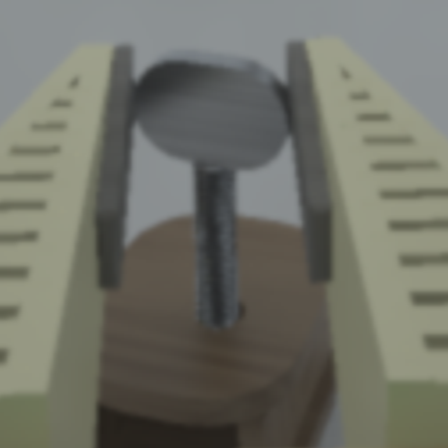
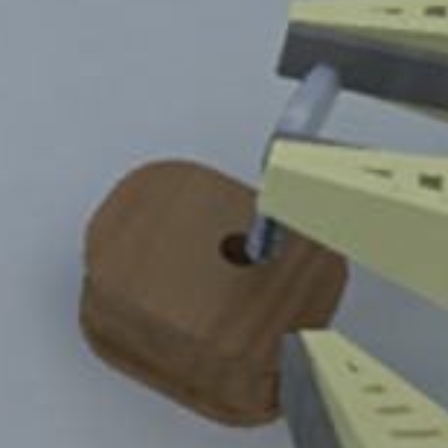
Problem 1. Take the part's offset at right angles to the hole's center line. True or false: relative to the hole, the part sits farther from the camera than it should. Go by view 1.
False

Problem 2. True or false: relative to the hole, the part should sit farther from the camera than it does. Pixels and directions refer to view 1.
True

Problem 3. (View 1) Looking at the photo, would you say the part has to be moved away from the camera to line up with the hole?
Yes

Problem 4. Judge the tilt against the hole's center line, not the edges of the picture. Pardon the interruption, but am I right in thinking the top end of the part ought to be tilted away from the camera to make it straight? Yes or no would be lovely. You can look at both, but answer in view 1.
Yes

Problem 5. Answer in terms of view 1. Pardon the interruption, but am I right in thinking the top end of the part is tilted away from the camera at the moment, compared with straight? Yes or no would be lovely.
No

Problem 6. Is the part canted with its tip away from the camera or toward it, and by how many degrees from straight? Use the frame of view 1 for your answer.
Tip away from the camera, 3°
